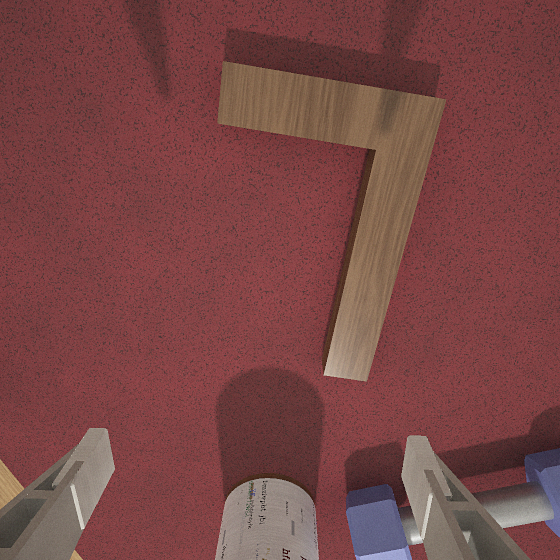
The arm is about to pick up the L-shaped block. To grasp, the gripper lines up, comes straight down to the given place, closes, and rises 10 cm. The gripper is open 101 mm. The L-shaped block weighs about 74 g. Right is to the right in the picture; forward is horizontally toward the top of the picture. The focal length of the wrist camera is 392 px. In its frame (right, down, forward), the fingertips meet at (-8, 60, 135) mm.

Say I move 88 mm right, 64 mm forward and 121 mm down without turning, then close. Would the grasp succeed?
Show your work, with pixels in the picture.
Open fingertips: (337, 202) and (515, 204)
Their height above the table: 7 mm
Way in: clear.
The fingers overlap it by 11 mm from their tips.
Width at the pads: 28 mm
Once gripped, the pads press on it head-on.
Weight: about 74 g
Center of mass: (351, 207), 18 mm horizontally from the middle of where it's gripped
The pads can hold that.
Answer: Yes
